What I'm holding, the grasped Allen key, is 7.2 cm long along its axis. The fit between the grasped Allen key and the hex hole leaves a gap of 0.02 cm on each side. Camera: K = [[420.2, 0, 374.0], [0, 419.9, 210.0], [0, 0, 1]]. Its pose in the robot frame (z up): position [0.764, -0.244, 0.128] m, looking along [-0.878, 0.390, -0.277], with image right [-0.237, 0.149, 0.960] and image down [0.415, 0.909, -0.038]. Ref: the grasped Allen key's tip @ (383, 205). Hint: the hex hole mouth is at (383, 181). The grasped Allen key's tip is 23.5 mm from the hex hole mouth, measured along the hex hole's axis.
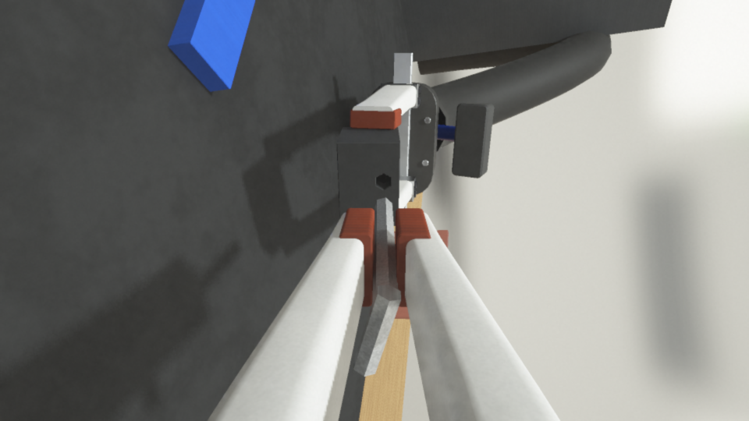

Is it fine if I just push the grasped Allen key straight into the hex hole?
No. Twist the grasped Allen key 15° anticlockwise, as seen from its rear end. Move the grasped Allen key 2.3 mm nearer to the camera. Then push it straight in.
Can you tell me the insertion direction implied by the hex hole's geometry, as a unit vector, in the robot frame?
[-0.98, 0.00, -0.22]
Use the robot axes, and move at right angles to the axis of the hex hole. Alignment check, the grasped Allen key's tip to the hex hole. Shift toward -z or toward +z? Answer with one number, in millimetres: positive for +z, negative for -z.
0.4
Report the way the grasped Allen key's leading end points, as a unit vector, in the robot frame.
[-0.97, -0.02, -0.23]
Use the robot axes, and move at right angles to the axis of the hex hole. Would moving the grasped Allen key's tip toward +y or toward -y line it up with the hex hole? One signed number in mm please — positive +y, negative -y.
-2.2
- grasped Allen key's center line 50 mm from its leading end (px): (384, 268)
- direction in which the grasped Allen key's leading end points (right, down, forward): [0.01, -0.41, 0.91]
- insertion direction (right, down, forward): [0.02, -0.40, 0.92]
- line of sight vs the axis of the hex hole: 19°
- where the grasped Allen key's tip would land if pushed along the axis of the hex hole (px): (383, 186)
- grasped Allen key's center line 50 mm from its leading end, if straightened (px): (383, 265)
